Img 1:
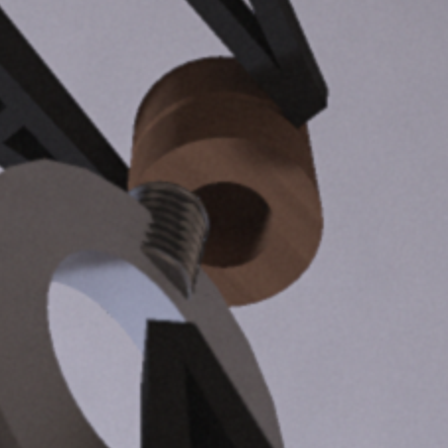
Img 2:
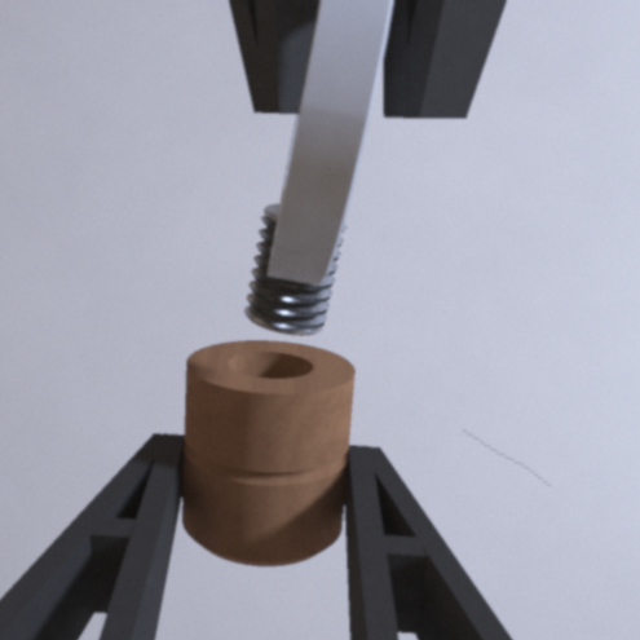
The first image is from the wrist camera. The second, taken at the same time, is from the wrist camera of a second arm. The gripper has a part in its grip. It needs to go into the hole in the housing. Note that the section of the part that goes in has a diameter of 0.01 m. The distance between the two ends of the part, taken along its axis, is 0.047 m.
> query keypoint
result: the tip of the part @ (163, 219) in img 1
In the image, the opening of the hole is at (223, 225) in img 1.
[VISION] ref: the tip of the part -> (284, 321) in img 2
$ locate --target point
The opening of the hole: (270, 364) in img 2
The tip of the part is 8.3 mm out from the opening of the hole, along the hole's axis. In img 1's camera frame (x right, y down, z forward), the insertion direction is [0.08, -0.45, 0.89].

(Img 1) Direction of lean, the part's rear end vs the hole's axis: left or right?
left
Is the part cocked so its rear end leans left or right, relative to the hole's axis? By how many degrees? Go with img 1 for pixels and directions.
8° left
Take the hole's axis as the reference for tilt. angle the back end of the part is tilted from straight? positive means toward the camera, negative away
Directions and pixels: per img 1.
-2°
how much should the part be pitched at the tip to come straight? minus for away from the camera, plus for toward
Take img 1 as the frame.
-2°
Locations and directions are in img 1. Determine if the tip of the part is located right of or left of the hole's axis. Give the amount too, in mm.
7 mm left
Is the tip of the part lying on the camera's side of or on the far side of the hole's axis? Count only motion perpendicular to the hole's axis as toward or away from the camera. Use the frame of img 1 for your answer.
camera's side
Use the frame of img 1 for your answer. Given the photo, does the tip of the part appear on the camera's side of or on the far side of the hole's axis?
camera's side
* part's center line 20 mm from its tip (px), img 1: (128, 334)
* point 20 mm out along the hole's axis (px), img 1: (228, 329)
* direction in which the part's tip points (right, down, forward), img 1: [0.22, -0.48, 0.85]
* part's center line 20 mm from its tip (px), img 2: (317, 153)
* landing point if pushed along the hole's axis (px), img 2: (280, 387)
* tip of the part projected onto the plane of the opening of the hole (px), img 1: (164, 181)
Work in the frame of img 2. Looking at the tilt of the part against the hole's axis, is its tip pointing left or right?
left
